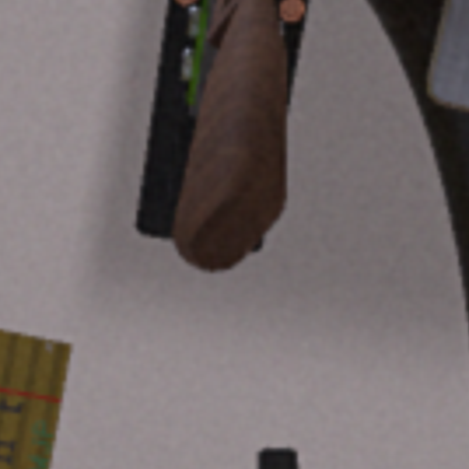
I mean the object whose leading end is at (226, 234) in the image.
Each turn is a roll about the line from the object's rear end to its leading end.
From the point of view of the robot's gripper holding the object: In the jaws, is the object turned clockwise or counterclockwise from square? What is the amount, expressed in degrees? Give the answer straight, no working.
Counterclockwise, 29 degrees

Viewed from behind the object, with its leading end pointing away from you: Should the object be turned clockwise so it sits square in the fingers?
Yes

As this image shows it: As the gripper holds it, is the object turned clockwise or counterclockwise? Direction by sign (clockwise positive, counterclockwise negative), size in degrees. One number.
29
